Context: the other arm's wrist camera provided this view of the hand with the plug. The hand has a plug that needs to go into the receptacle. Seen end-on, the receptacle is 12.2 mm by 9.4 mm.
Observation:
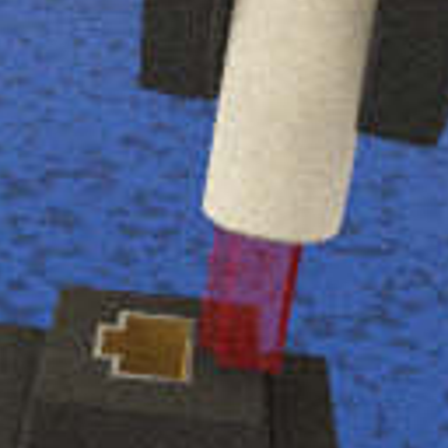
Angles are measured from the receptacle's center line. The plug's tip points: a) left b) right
a
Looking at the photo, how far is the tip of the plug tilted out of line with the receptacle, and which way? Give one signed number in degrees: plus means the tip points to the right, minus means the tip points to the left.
-2°
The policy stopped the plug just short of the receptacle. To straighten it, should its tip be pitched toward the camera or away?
Its tip should be pitched away from the camera.
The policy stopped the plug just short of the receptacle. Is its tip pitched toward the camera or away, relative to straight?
Its tip is pitched toward the camera.
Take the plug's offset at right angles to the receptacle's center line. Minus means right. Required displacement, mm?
10.3 mm
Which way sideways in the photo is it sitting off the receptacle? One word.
right
